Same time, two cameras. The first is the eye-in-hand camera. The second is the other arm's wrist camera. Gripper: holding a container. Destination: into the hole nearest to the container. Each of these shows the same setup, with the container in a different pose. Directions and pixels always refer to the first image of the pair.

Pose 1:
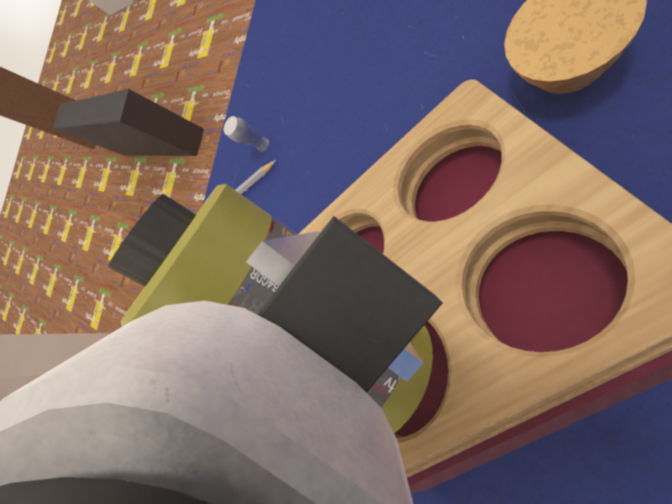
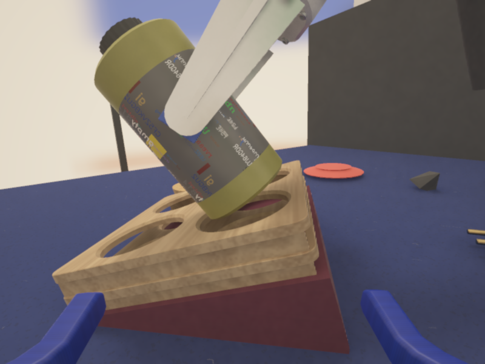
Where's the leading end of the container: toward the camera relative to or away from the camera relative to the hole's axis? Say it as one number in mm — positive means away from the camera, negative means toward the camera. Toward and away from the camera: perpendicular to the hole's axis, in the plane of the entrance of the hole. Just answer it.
-5.4

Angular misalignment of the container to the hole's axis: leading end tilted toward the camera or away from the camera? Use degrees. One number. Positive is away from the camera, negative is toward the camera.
-17.0

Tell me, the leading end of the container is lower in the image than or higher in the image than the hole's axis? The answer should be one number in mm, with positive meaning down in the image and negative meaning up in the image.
3.0

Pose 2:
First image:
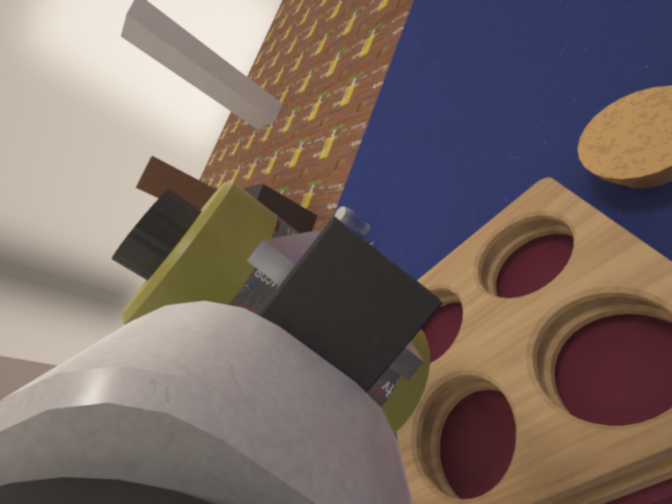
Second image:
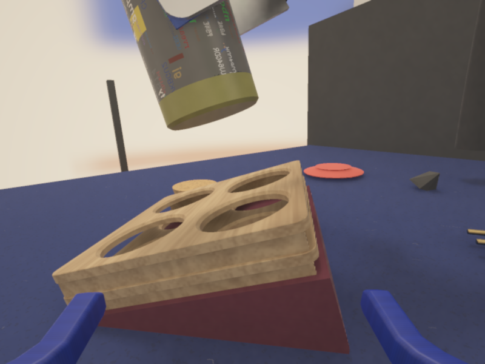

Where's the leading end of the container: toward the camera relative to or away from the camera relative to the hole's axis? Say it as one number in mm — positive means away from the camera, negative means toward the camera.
-2.5

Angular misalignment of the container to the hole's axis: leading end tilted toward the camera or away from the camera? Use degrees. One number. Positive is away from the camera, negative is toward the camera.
1.1

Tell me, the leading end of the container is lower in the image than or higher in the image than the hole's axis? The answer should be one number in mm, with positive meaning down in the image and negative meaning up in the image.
-2.5

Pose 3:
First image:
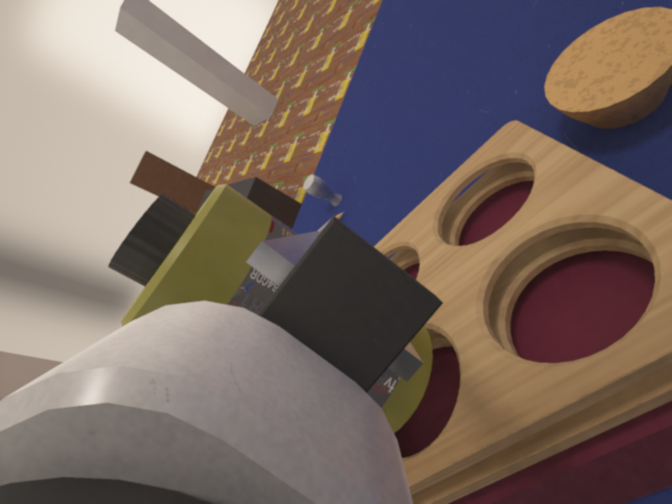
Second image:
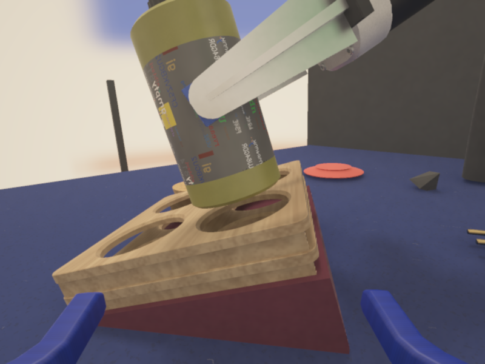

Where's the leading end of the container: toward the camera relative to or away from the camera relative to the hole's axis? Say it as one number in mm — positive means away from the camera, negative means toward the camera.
0.0

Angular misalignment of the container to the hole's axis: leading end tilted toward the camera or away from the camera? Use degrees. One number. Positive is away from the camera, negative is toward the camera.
0.0

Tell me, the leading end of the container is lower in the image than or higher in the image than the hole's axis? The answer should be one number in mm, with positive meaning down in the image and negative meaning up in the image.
0.0

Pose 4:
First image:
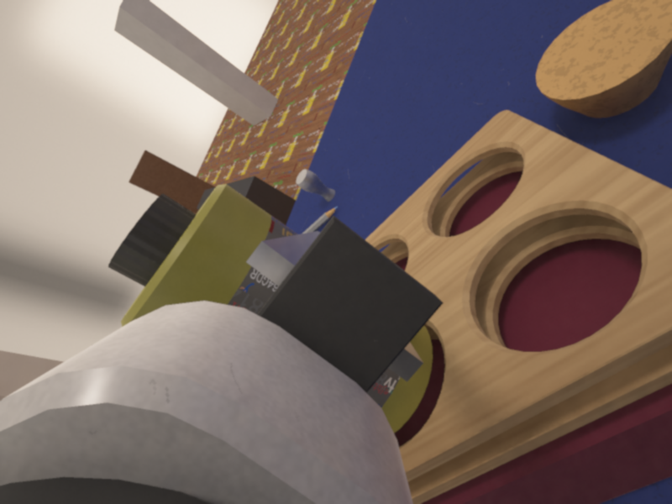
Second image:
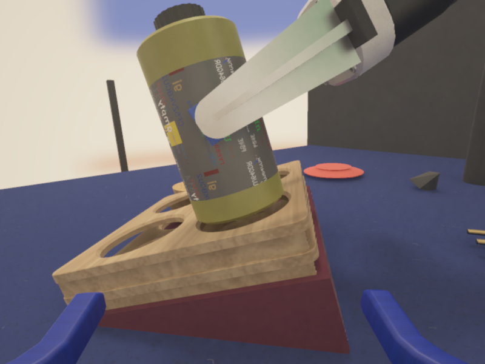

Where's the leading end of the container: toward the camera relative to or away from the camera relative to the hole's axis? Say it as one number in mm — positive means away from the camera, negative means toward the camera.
0.3

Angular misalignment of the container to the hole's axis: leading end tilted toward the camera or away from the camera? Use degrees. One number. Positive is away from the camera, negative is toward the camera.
0.0

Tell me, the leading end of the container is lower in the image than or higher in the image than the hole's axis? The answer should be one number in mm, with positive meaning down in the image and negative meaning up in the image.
-0.4
